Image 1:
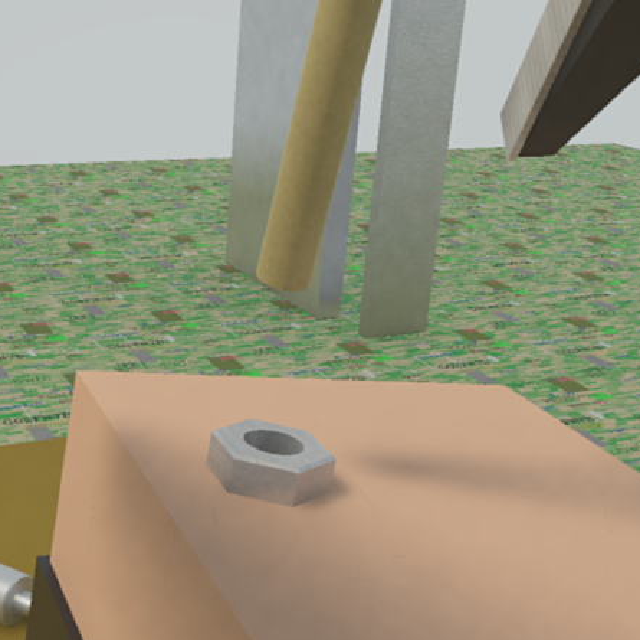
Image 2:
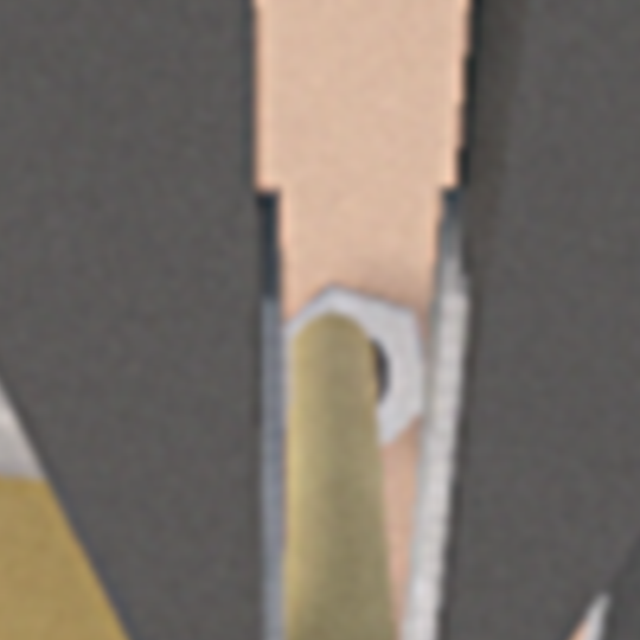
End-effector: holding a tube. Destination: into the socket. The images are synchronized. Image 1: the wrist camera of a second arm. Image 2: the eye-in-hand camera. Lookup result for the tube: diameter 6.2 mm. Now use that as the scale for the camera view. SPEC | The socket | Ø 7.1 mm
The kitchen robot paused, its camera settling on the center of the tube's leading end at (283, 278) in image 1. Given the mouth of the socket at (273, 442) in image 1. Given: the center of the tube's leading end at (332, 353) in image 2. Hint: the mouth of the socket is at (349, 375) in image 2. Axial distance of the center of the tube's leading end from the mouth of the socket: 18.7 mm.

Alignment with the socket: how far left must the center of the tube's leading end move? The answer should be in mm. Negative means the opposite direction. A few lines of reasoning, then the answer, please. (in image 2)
Tip at (332, 353), socket at (349, 375)
Gap along the axis ≈ 18.7 mm
Pushed straight in, it lands at (327, 338)
Its miss has a component of 21.7 px left
Scale that way ≈ 12.09 px/mm
Offset = 21.7 / 12.09 = 1.8 mm
=> -1.8
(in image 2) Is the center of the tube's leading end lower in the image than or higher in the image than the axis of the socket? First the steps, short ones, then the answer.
Tip at (332, 353), socket at (349, 375)
Gap along the axis ≈ 18.7 mm
Pushed straight in, it lands at (327, 338)
Its miss has a component of 36.8 px up in the image
Scale that way ≈ 12.66 px/mm
Offset = 36.8 / 12.66 = 2.9 mm
=> Higher
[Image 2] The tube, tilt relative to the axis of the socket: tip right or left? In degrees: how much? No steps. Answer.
0 degrees
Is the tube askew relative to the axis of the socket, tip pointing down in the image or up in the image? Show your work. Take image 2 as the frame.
Tip at (332, 353)
50 mm back along its center line: (339, 612)
If it were straight, that would be at (349, 414)
The difference has a component of 200.7 px down in the image
At about 18.36 px/mm, that's 200.7 / 18.36 = 10.9 mm
Its tail end leans asin(10.9 / 50) = 13° that way, so its tip points up in the image
=> Up
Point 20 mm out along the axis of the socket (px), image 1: (306, 275)
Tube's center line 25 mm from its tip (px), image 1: (334, 63)
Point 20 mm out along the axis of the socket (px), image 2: (355, 395)
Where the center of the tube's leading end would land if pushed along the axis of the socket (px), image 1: (254, 430)
